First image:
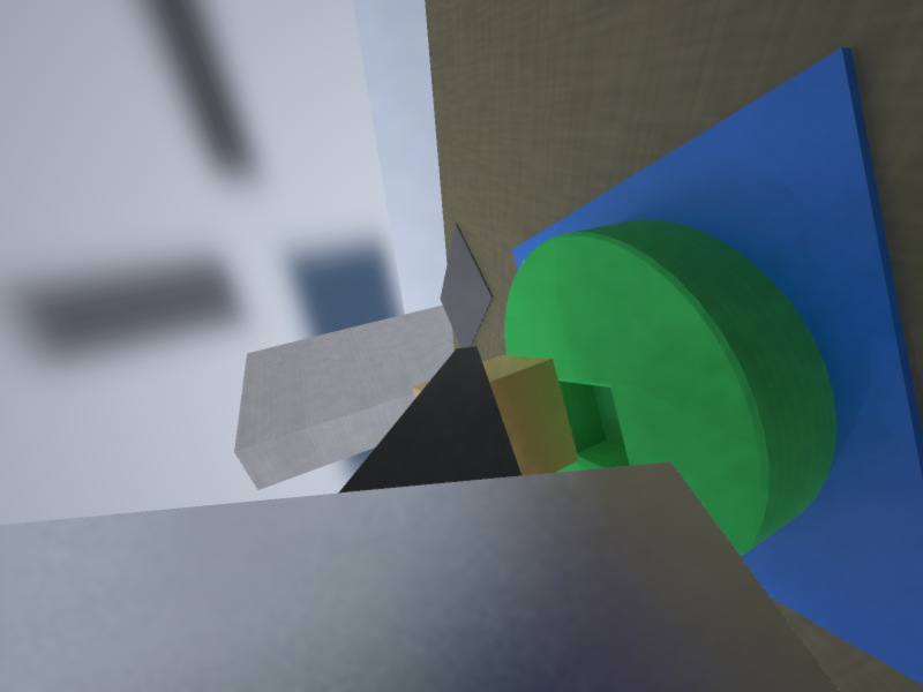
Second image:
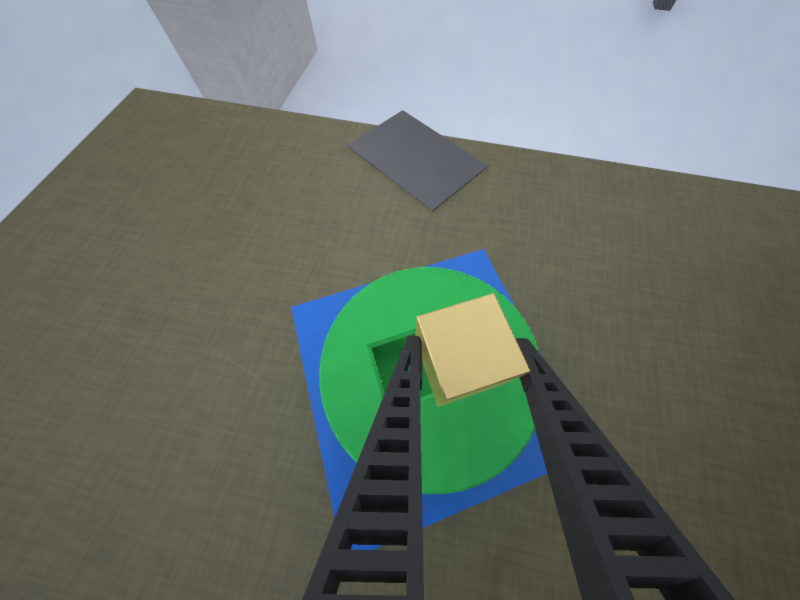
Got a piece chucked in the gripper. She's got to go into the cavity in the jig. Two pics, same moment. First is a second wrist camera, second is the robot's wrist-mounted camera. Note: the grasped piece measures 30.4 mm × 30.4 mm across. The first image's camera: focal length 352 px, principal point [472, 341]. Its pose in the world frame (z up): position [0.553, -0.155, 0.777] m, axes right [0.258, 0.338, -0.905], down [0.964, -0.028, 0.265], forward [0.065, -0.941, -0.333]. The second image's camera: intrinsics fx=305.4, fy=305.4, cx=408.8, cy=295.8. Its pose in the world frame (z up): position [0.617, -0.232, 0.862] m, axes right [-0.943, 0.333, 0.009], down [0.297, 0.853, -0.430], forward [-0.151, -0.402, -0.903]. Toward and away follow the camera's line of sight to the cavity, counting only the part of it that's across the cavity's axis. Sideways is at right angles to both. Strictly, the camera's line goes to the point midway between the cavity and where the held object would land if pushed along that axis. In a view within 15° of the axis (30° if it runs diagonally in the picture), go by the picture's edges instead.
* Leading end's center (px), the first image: [537, 401]
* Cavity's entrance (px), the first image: [586, 427]
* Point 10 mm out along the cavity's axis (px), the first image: [564, 436]
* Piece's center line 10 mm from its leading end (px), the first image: [510, 412]
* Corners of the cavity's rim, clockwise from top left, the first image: [551, 381], [606, 389], [630, 483], [570, 456]
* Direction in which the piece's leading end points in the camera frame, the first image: [0.89, -0.29, 0.36]
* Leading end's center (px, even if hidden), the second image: [457, 362]
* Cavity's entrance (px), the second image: [410, 365]
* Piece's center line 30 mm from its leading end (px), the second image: [469, 345]
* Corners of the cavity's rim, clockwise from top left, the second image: [370, 347], [428, 327], [451, 385], [389, 408]
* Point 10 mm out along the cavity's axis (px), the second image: [410, 361]
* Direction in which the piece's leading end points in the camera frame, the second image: [0.00, 0.39, 0.92]
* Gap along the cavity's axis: 22.4 mm
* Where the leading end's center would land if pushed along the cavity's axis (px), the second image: [451, 372]
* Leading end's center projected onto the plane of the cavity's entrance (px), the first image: [592, 380]

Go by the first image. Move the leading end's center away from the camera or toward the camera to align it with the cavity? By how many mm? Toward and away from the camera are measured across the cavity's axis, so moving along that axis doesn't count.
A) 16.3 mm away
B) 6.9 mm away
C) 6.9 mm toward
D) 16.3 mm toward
A

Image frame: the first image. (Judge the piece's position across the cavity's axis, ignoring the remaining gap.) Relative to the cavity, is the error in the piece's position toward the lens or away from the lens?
Toward the lens

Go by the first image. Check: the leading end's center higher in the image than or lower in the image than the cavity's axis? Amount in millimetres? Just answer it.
Higher, 14.1 mm

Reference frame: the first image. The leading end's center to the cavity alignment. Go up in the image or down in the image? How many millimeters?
Down, 14.1 mm

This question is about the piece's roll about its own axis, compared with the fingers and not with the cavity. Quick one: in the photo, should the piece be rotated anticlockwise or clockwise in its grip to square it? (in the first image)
It should be rotated clockwise in its grip.

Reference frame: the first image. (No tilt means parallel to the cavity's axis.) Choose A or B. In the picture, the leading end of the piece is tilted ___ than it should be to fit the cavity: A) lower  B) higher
B

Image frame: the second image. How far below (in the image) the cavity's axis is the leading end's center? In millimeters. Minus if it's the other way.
3.2

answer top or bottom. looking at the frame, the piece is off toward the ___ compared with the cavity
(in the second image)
bottom
